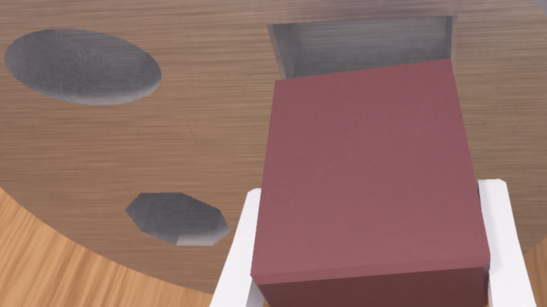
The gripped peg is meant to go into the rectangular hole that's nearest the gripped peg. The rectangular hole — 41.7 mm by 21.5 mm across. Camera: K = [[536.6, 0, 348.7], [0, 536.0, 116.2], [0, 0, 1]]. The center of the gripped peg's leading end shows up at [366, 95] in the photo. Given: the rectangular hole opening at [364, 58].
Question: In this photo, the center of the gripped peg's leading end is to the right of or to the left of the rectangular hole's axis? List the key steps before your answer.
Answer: Leading end at [366, 95], rectangular hole at [364, 58]
Gap along the axis ≈ 11.1 mm
Pushed straight in, it lands at [368, 63]
Its miss has a component of 5.0 px right
Scale that way ≈ 4.09 px/mm
Offset = 5.0 / 4.09 = 1.2 mm
=> right
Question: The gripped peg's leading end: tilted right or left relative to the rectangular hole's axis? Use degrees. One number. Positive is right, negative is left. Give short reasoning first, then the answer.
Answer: Leading end at [366, 95]
30 mm back along its center line: [371, 204]
If it were straight, that would be at [359, 204]
The difference has a component of 11.5 px right
At about 5.18 px/mm, that's 11.5 / 5.18 = 2.2 mm
Its back end leans asin(2.2 / 30) = 4° that way, so its leading end points left
=> -4
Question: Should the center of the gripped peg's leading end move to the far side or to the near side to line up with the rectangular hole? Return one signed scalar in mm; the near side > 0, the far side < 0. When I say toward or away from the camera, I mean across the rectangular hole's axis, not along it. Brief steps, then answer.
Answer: Leading end at [366, 95], rectangular hole at [364, 58]
Gap along the axis ≈ 11.1 mm
Pushed straight in, it lands at [368, 63]
Its miss has a component of 4.1 px to the far side
Scale that way ≈ 3.09 px/mm
Offset = 4.1 / 3.09 = 1.3 mm
=> 1.3
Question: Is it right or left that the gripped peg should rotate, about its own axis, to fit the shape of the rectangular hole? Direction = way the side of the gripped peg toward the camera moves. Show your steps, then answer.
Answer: Across its leading end, its midline runs from [290, 104] to [445, 85]
Matched to the rectangular hole, that would run from [289, 101] to [445, 88]
So it's rolled about 3° left
=> right
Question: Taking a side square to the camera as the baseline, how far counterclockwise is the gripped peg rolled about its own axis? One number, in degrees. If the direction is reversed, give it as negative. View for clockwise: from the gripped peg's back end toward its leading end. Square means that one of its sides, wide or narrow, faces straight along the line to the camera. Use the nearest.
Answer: 6
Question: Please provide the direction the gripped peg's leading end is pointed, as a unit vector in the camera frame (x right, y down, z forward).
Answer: [-0.01, -0.73, 0.68]
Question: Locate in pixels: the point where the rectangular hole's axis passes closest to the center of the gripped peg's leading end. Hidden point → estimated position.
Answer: [361, 90]
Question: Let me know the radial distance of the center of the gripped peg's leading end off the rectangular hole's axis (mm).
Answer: 1.8 mm
